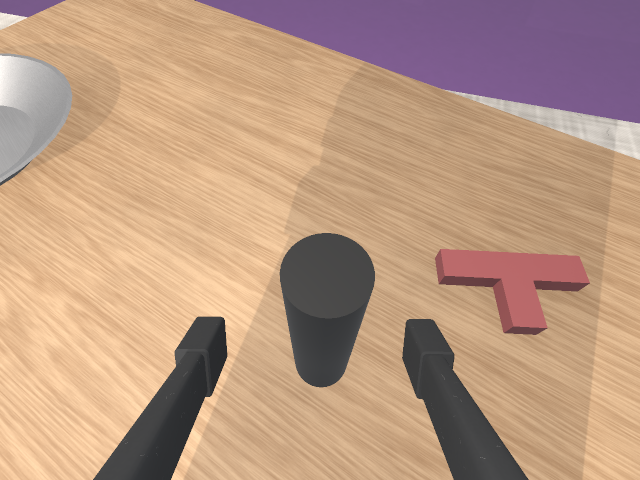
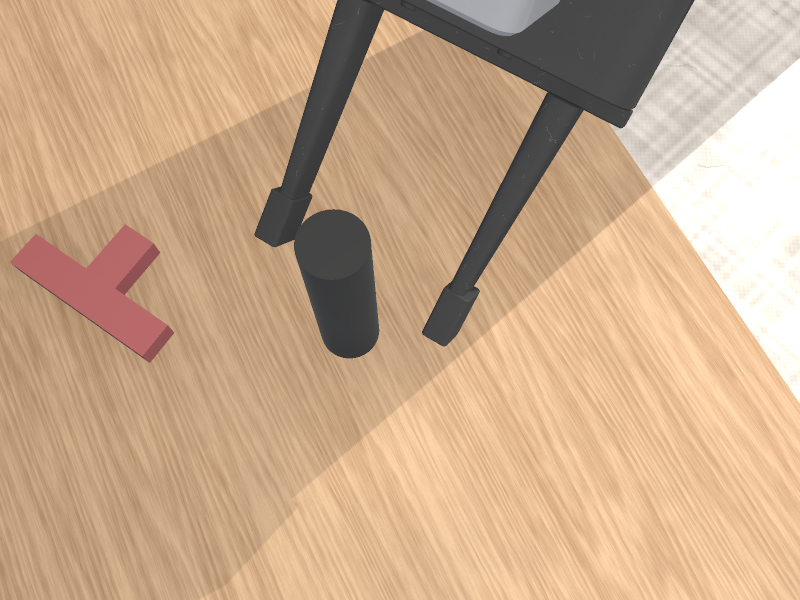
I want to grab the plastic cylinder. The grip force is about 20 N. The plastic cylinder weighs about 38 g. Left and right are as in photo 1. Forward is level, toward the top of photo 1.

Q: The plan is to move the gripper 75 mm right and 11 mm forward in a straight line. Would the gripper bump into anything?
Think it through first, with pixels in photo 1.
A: Path of the gripper's tip: [315, 338] to [517, 309]
Height above the table: 47 mm to 47 mm
After 22 mm, a finger hits the plastic cylinder at [289, 325].
Answer: Yes
